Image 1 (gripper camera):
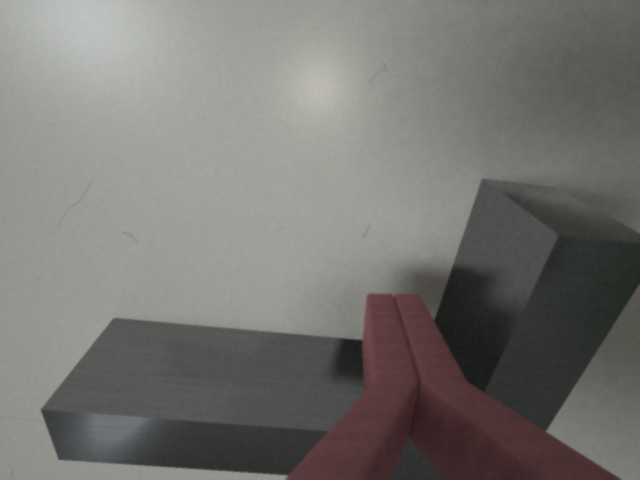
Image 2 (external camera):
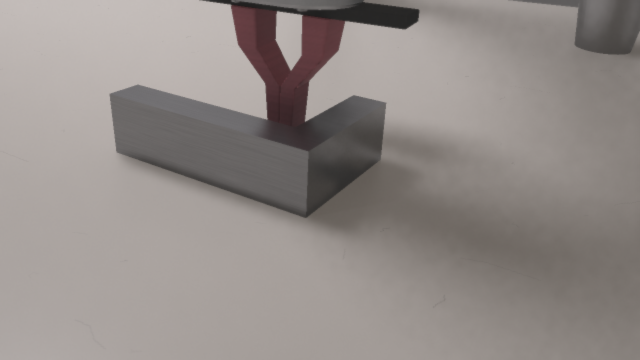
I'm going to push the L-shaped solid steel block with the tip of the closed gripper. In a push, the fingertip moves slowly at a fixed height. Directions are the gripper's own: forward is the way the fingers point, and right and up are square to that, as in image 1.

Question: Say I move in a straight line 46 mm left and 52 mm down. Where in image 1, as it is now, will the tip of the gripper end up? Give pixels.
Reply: (230, 447)

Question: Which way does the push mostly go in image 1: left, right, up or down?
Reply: left

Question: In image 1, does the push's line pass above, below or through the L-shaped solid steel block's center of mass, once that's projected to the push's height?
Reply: Above it

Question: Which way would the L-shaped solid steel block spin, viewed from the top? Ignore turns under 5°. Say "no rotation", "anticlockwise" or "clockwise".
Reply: anticlockwise

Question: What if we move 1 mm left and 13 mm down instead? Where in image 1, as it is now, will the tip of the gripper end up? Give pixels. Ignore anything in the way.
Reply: (383, 359)

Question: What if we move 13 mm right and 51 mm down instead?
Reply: (414, 445)

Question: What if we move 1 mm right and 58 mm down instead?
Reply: (375, 459)

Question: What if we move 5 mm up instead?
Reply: (392, 305)

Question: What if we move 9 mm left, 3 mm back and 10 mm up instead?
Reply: (360, 295)

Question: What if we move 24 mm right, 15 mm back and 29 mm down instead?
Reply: (483, 450)
